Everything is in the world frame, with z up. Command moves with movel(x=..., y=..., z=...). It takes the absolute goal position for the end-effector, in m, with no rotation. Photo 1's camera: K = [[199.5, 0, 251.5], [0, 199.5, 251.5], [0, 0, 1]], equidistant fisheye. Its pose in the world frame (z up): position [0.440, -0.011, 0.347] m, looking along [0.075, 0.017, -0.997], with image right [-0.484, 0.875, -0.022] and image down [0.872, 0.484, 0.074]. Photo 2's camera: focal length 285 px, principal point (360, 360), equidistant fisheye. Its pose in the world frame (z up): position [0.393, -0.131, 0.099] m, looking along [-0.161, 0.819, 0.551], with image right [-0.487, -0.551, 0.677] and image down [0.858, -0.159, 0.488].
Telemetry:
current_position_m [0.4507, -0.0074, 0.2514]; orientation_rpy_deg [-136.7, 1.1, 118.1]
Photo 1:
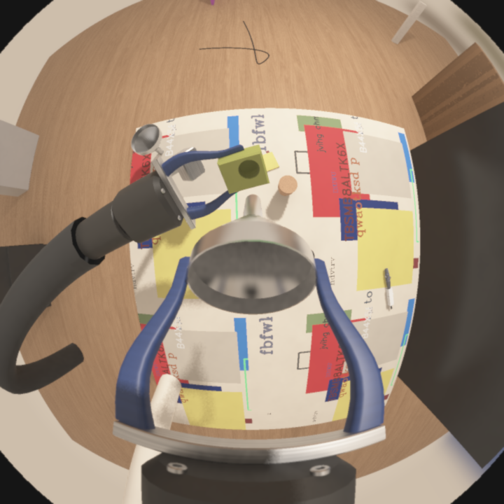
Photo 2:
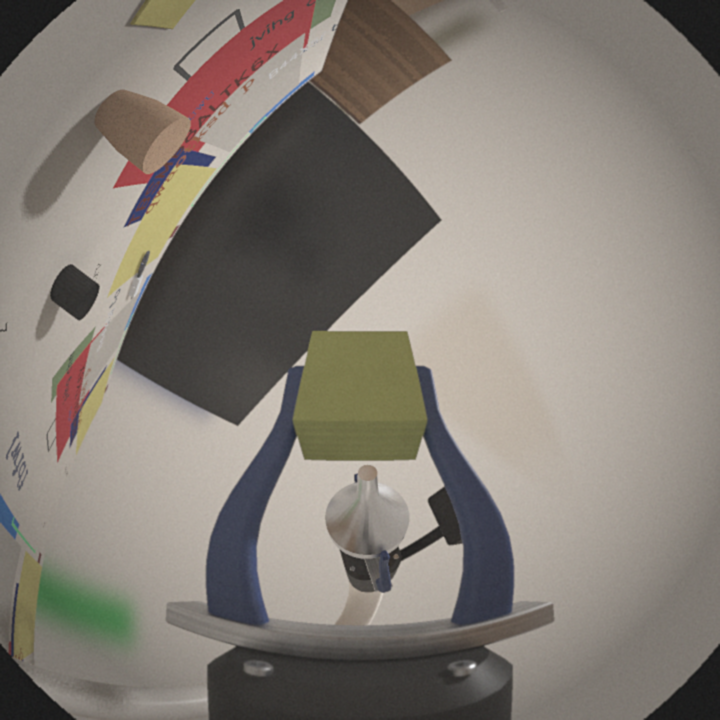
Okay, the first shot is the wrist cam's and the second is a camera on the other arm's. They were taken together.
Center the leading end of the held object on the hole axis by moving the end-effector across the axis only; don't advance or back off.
movel(x=0.4514, y=-0.0071, z=0.2507)
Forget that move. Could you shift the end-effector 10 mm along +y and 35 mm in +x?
movel(x=0.4857, y=0.0026, z=0.2514)
